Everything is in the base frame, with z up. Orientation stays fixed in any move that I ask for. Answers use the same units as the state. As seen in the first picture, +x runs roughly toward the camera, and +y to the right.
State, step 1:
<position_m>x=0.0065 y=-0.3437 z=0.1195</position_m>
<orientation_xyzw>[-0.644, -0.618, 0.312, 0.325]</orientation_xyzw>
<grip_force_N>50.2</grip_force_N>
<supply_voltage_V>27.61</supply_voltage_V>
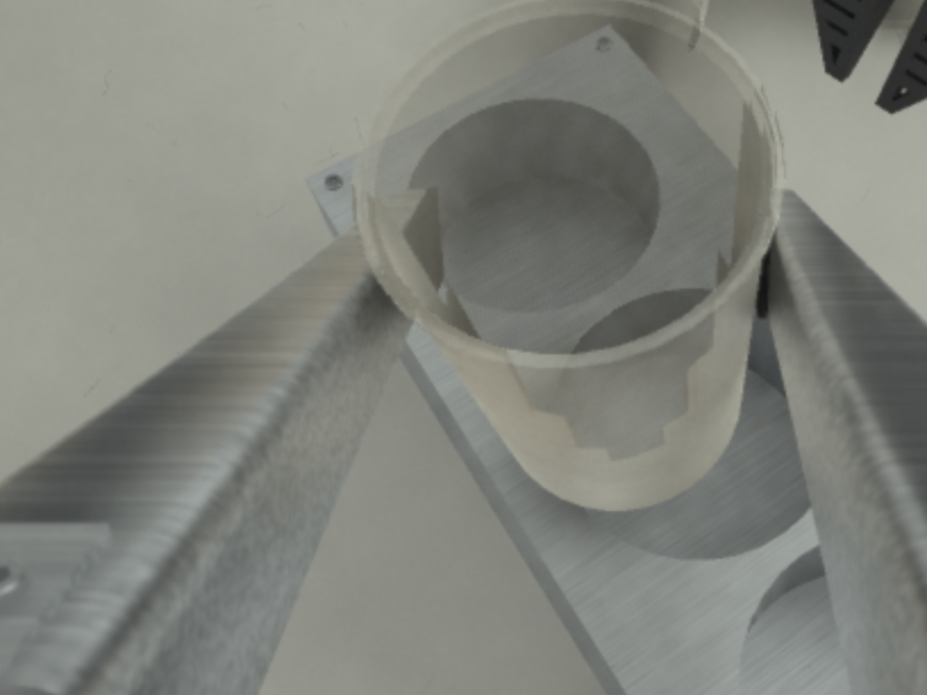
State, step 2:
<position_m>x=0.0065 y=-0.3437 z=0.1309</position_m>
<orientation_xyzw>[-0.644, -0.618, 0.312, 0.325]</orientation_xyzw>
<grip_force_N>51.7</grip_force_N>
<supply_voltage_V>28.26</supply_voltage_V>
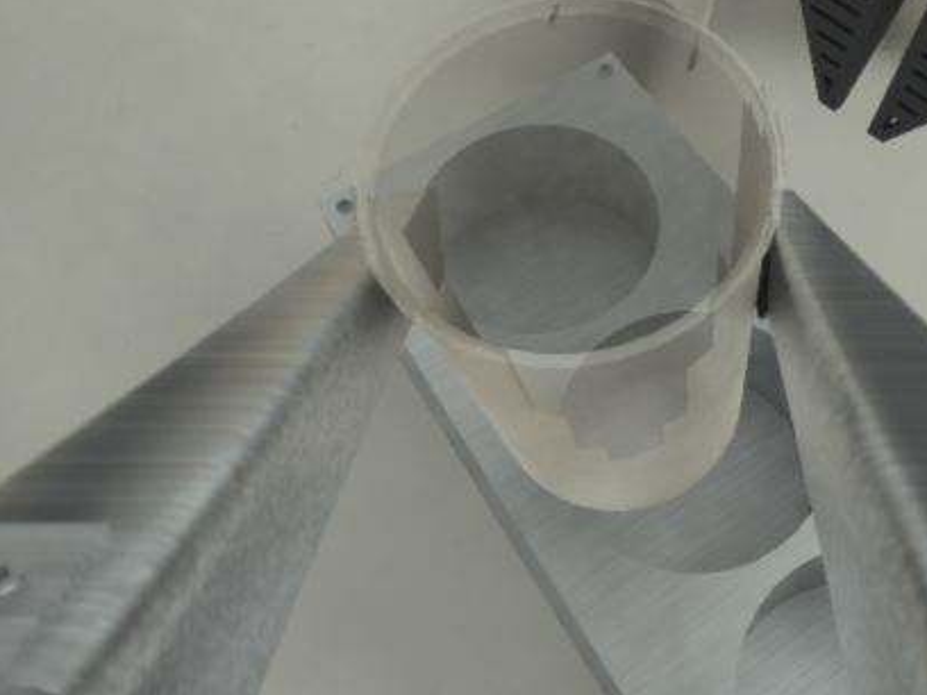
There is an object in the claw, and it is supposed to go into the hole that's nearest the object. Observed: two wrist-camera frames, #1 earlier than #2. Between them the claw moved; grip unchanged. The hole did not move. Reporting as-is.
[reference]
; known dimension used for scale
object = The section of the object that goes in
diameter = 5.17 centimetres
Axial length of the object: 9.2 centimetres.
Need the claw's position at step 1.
x=0.0065 y=-0.3437 z=0.1195
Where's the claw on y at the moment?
-0.3437 m
